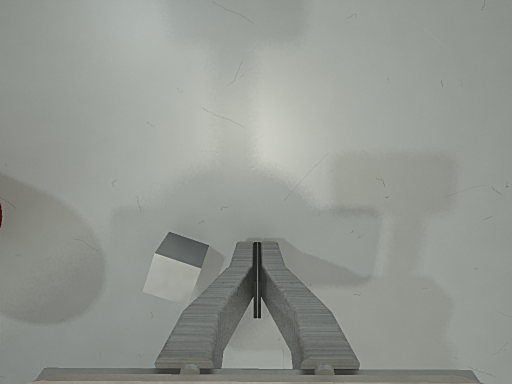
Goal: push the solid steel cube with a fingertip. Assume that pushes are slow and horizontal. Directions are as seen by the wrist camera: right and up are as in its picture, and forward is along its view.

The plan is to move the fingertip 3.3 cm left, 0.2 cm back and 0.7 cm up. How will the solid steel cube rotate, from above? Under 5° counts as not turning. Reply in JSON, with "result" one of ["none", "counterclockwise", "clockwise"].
{"result": "counterclockwise"}

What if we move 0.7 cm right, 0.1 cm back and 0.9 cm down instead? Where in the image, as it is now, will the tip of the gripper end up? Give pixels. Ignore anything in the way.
[272, 276]

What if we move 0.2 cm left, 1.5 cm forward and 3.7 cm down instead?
[252, 321]
